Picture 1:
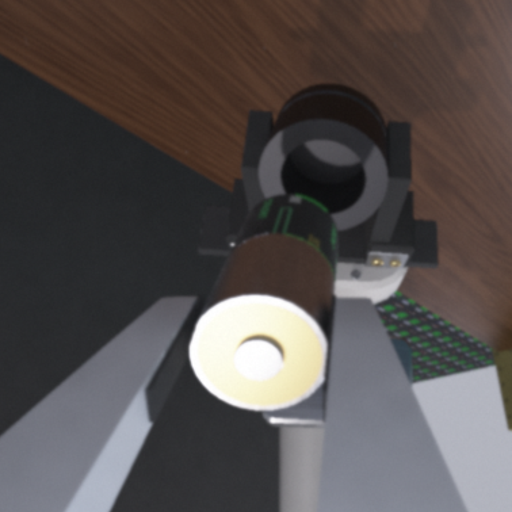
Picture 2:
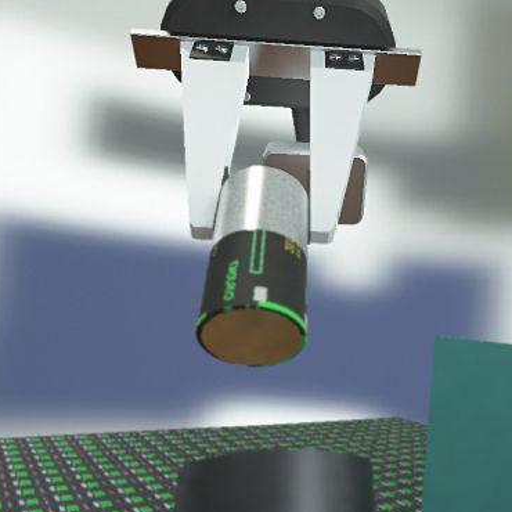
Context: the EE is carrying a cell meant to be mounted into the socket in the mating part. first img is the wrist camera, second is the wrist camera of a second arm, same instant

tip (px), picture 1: (290, 238)
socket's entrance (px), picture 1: (323, 178)
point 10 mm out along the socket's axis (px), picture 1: (320, 195)
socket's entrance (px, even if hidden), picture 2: (277, 471)
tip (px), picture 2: (251, 339)
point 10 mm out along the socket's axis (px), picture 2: (277, 423)
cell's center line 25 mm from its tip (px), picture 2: (259, 261)
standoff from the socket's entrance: 29.6 mm
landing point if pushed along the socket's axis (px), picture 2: (247, 471)
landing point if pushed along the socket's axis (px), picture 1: (303, 182)
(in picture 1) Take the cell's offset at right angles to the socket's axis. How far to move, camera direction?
2.8 mm toward the camera.
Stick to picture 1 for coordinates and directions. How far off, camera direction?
2.8 mm too far from the camera.
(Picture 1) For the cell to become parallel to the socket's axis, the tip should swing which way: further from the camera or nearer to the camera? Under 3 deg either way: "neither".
nearer
